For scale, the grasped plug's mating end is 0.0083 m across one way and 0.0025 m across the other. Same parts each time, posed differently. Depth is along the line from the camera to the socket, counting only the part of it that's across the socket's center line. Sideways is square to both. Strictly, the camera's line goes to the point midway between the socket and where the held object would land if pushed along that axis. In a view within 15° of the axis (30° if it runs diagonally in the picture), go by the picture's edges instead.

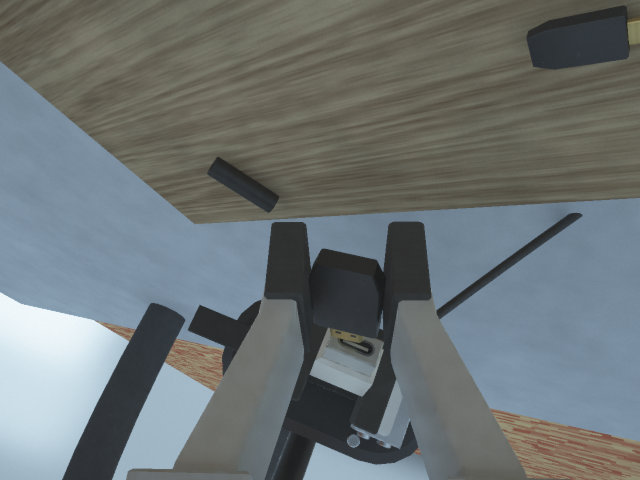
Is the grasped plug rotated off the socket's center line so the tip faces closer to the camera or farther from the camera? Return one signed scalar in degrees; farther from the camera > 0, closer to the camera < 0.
-1

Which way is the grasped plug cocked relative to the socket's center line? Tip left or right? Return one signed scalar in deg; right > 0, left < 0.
11

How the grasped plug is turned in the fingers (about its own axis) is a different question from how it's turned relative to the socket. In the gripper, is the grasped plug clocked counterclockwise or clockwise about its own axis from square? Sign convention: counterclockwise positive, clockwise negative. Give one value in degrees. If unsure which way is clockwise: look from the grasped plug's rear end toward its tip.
-14
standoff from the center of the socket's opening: 2.8 mm

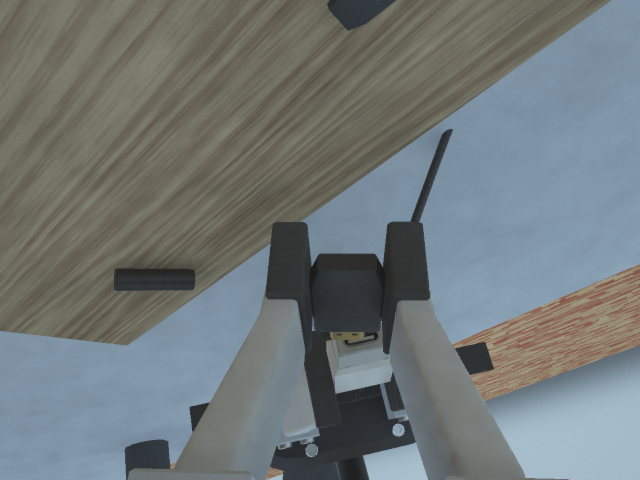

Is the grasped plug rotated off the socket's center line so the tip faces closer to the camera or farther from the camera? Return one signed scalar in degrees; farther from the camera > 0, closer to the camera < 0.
-1

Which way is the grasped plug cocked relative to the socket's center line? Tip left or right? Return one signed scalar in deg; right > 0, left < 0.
1

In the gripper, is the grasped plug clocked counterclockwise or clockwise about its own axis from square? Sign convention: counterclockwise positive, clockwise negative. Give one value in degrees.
0
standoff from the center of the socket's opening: 3.1 mm
